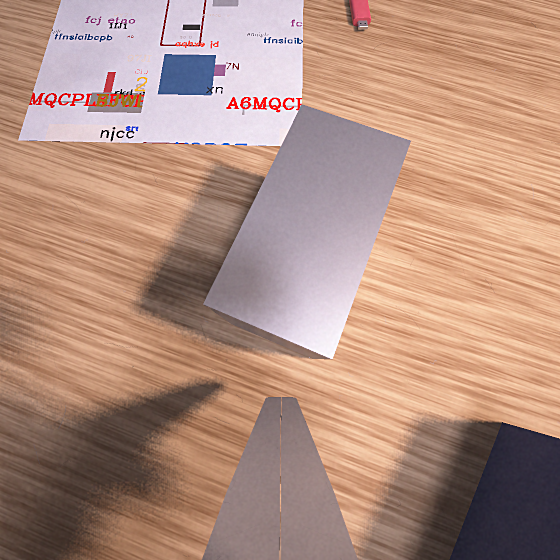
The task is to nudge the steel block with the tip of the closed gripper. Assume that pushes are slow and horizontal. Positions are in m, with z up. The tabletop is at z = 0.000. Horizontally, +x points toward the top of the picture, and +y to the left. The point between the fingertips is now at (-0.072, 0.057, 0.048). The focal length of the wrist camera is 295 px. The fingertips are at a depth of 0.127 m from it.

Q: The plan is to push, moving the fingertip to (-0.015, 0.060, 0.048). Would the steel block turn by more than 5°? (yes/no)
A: yes

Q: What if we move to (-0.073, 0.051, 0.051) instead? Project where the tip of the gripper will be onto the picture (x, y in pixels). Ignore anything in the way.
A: (294, 404)

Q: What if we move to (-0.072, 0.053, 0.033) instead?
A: (287, 396)
